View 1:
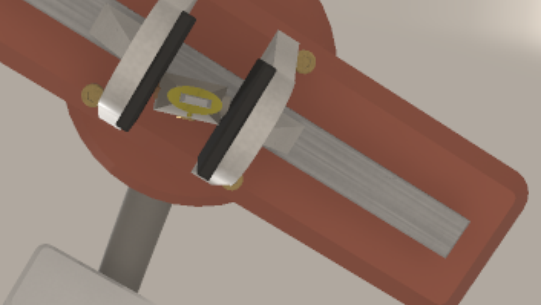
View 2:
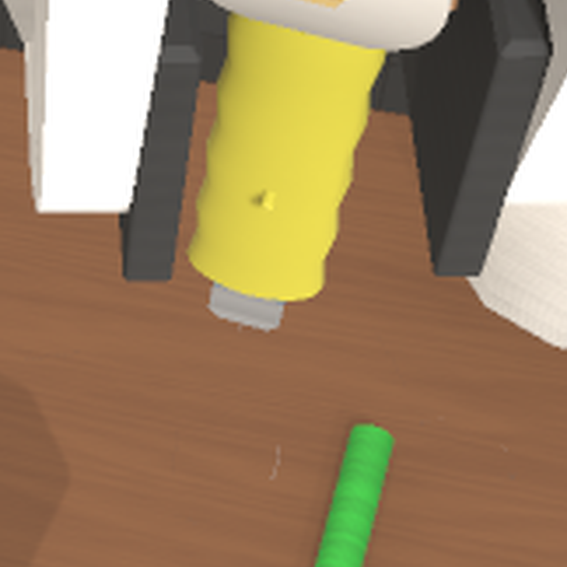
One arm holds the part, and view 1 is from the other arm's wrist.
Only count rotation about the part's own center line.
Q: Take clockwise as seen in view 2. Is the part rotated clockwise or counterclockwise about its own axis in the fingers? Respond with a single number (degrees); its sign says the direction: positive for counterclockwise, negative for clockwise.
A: -18

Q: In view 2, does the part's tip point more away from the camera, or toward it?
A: away

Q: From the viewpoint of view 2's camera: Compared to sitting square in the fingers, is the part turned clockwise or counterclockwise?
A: clockwise
